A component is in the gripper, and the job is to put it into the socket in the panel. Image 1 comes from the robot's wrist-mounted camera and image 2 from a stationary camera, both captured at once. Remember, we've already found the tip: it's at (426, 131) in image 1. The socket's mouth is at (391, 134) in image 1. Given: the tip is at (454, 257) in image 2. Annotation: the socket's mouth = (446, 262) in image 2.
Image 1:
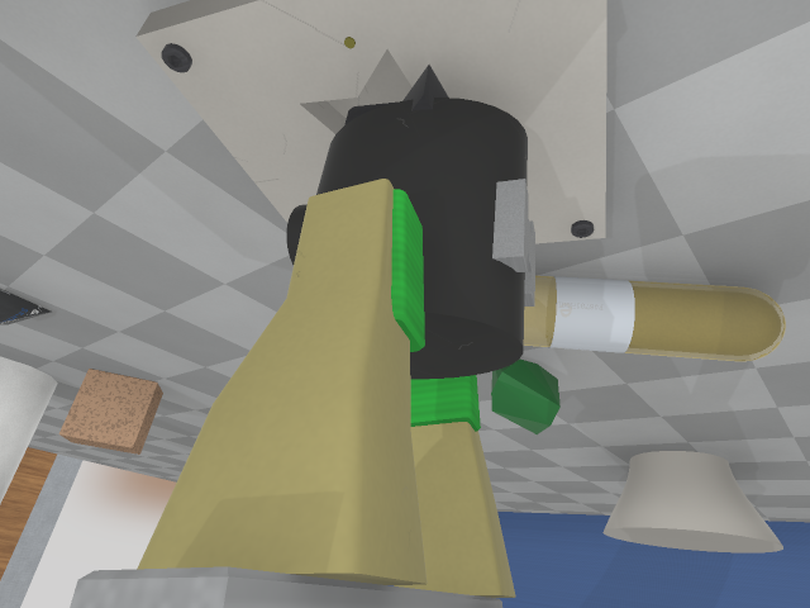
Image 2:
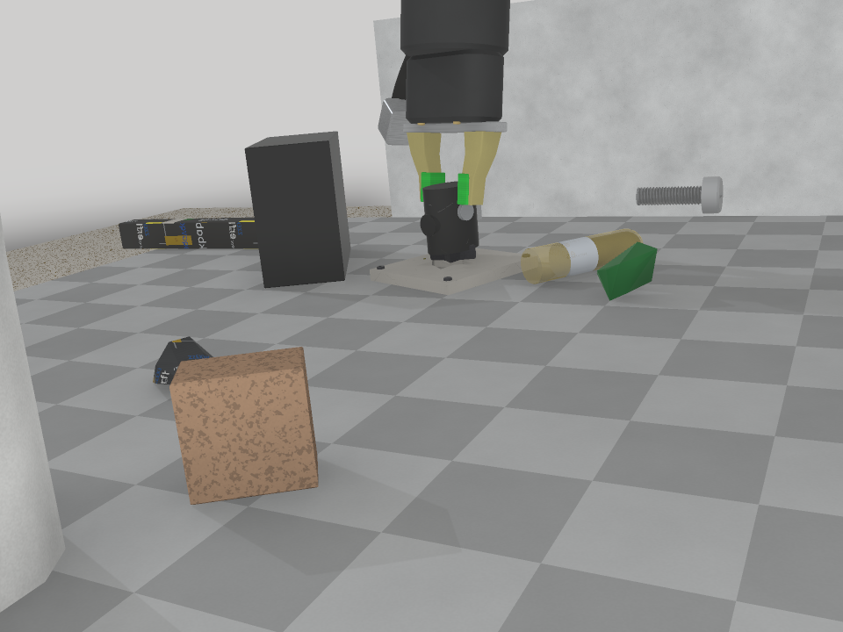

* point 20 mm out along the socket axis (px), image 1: (376, 206)
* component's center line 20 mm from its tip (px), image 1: (415, 206)
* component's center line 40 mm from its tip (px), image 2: (450, 199)
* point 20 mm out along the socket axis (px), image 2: (443, 233)
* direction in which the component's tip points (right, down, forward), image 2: [0.08, 0.96, 0.27]
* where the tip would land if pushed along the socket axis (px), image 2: (454, 259)
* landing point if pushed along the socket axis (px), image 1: (427, 127)

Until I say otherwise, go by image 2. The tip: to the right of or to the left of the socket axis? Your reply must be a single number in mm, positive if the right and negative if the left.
5.9

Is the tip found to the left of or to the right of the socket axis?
right

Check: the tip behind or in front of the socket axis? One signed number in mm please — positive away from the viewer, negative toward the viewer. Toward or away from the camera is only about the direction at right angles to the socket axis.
5.9

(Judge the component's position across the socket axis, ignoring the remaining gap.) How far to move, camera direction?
5.9 mm toward the camera.

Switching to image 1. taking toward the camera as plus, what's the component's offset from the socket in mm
+4.0 mm

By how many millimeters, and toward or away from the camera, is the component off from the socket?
4.0 mm toward the camera.
